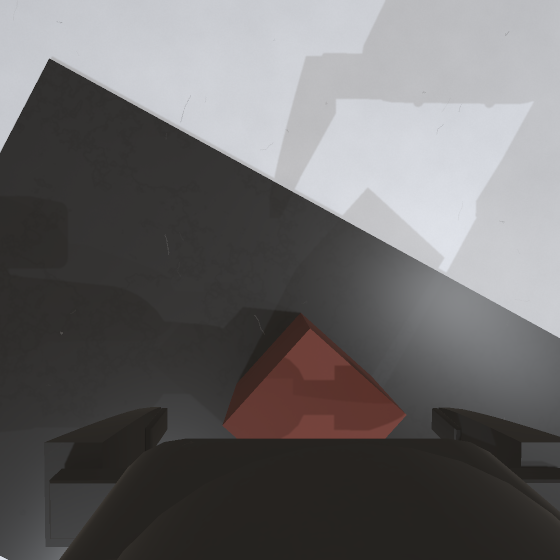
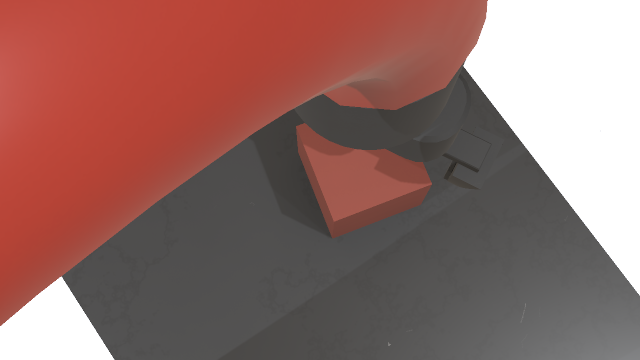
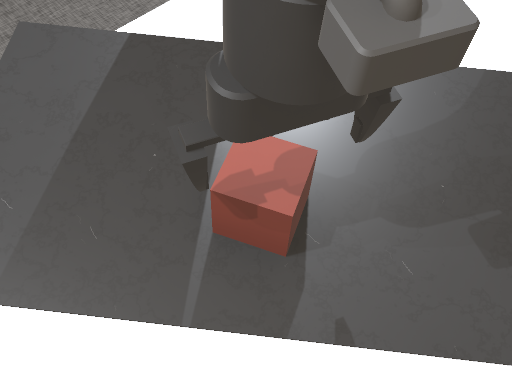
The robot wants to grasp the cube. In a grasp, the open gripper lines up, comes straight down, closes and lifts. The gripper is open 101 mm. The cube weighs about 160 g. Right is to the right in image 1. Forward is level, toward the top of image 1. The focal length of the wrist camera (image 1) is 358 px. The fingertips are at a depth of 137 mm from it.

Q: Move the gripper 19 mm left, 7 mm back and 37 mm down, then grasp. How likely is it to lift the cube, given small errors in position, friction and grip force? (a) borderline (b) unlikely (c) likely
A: b

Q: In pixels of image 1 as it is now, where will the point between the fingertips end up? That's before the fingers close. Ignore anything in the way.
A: (256, 400)
